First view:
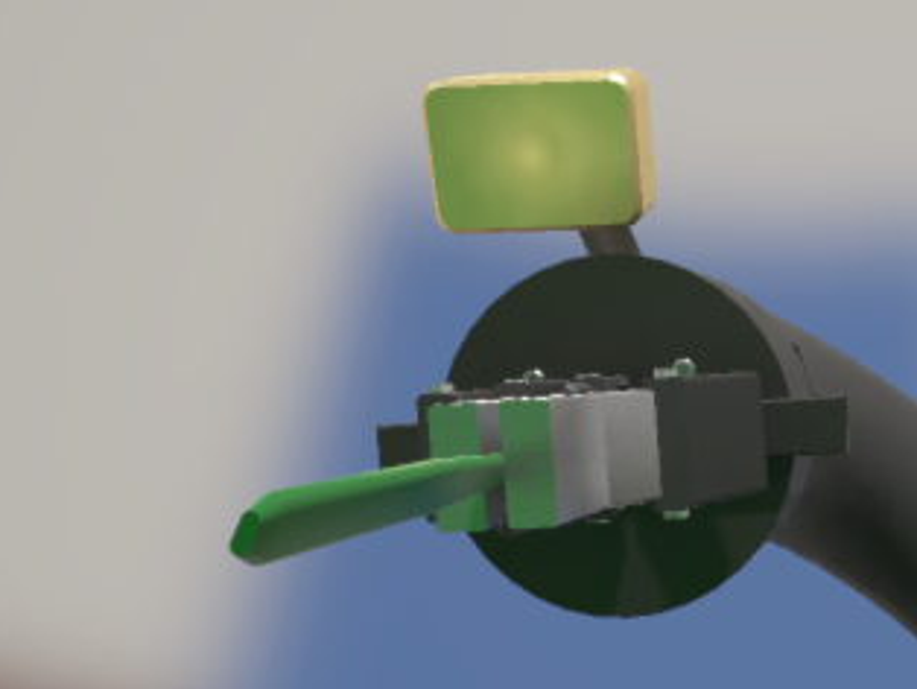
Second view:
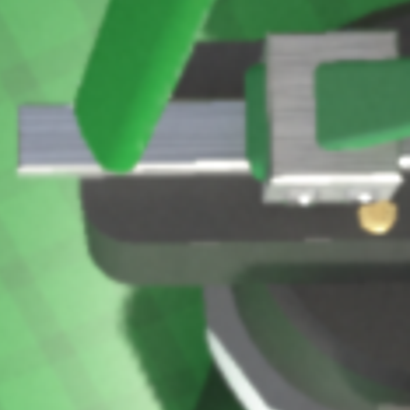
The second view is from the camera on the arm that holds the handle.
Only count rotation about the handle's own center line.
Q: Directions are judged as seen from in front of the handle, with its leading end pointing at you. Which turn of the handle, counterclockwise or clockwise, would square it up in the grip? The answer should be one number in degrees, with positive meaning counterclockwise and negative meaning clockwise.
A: 30.0

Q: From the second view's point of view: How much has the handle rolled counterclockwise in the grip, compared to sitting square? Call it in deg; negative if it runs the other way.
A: 30.0

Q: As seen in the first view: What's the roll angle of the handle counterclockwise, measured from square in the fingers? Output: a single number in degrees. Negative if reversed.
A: -30.0
